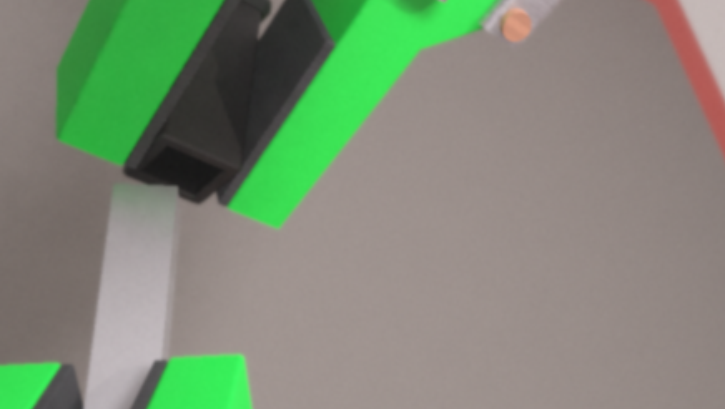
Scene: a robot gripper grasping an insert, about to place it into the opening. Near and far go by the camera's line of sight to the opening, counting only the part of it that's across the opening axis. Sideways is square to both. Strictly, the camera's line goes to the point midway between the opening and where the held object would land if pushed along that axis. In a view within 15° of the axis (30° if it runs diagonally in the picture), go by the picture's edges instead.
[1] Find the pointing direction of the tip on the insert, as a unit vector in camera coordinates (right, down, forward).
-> [-0.07, -0.88, 0.47]
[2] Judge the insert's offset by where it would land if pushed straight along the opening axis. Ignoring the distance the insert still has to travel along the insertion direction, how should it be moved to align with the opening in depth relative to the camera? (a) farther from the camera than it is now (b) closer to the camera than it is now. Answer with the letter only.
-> b
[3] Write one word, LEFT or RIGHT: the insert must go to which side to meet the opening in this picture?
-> RIGHT
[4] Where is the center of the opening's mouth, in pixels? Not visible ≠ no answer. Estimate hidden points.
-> (181, 173)
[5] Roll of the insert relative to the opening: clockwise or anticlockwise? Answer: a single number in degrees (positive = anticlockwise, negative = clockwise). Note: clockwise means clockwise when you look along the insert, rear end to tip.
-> 30.6
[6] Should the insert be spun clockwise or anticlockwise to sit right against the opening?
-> clockwise
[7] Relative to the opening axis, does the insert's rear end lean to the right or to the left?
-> Right
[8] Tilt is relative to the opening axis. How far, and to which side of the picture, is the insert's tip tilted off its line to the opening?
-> 3.7° to the left
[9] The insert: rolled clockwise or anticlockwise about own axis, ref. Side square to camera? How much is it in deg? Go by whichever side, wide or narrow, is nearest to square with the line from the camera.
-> 7.8 degrees anticlockwise
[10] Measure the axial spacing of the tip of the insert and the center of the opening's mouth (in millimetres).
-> 3
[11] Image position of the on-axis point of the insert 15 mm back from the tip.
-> (138, 292)
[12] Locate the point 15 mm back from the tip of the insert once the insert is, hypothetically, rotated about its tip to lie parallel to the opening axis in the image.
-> (131, 290)
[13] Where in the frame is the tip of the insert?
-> (148, 200)
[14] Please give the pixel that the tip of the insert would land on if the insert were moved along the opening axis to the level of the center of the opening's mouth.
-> (151, 182)
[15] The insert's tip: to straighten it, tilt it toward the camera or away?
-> Away, by 1.7°.
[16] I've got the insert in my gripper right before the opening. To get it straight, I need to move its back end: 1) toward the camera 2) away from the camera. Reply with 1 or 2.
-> 1
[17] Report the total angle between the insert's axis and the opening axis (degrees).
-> 4.0
